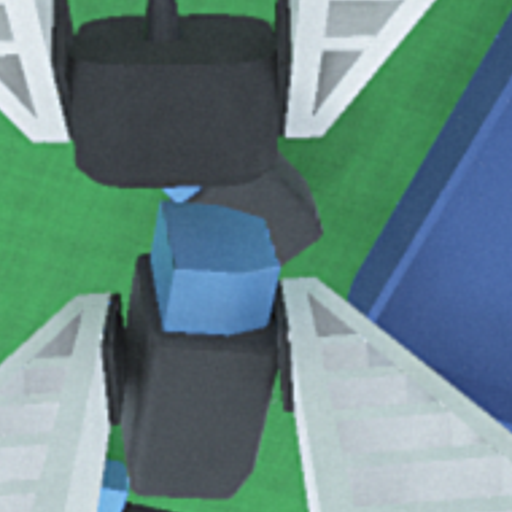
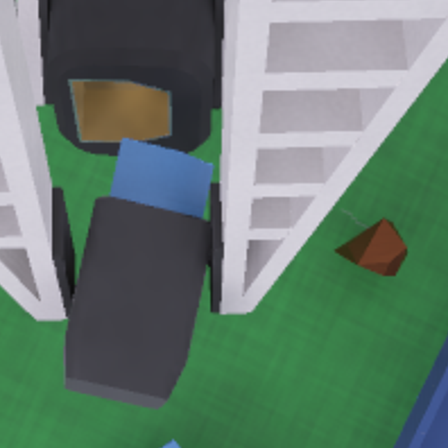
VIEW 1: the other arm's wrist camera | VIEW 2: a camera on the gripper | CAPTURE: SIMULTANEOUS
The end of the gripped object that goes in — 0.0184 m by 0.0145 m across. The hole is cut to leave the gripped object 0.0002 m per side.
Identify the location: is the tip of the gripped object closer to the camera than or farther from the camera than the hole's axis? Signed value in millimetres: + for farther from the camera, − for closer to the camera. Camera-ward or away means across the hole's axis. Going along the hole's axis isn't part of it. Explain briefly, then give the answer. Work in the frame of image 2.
Image 2: leading end at (164, 164), hole at (122, 113)
Image 1: leading end at (220, 237), hole at (166, 156)
Let g be the gap along the axis, d the offset away from image 2's camera, and s the offset to the right in image 2
s ≈ 6.8 mm
In image 2 it looks 7.5 mm out along the axis: 0.87 g + 0.49 d - 0.01 s = 7.5
In image 1 it looks 11.0 mm out along the axis: 0.96 g - 0.28 d - 0.01 s = 11.0
Solving: g = 10.6 mm, d = -3.3 mm
Answer: -3.3

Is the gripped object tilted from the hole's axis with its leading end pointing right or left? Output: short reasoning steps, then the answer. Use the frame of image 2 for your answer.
Leading end at (164, 164)
30 mm back along its center line: (124, 349)
If it were straight, that would be at (158, 345)
The difference has a component of 34.4 px left
At about 6.54 px/mm, that's 34.4 / 6.54 = 5.3 mm
Its rear end leans asin(5.3 / 30) = 10° that way, so its leading end points right
Answer: Right

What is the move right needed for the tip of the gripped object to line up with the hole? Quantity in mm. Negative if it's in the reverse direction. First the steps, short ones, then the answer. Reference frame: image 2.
Leading end at (164, 164), hole at (122, 113)
Gap along the axis ≈ 10.6 mm
Pushed straight in, it lands at (165, 104)
Its miss has a component of 42.6 px right
Scale that way ≈ 6.23 px/mm
Offset = 42.6 / 6.23 = 6.8 mm
Answer: -6.8

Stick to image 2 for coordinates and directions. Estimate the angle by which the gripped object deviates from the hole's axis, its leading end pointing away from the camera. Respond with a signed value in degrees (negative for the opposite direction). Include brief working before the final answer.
If it were straight, the gripped object would be seen about 63° from end-on
It's seen about 74° from end-on
Its rear end leans 74 - 63 = 11° farther from the camera, so its leading end points closer to the camera
Answer: -11

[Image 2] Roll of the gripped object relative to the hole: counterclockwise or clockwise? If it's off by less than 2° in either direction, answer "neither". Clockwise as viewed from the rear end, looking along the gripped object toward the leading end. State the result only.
Clockwise

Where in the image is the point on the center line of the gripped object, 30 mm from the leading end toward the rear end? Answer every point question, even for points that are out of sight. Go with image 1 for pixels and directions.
(184, 414)

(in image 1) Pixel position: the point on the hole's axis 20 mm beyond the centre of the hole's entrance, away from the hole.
(170, 296)

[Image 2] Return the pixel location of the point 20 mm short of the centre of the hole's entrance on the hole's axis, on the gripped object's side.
(118, 226)

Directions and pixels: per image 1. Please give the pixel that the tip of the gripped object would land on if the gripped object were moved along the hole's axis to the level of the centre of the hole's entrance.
(219, 162)

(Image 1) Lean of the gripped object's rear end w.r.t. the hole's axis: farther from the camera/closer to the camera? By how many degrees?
Farther, 11°

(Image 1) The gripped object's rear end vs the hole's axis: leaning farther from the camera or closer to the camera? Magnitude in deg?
Farther, 11°
